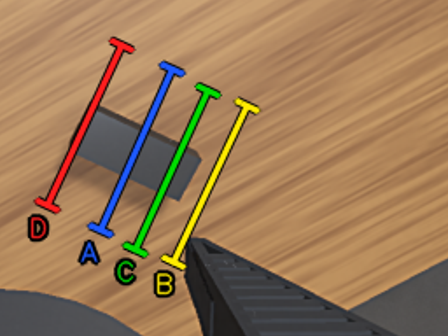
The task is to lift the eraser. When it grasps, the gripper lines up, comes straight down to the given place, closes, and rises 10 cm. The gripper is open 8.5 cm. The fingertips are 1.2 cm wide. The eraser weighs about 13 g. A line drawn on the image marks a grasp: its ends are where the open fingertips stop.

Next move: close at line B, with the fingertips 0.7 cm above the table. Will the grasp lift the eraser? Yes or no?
No
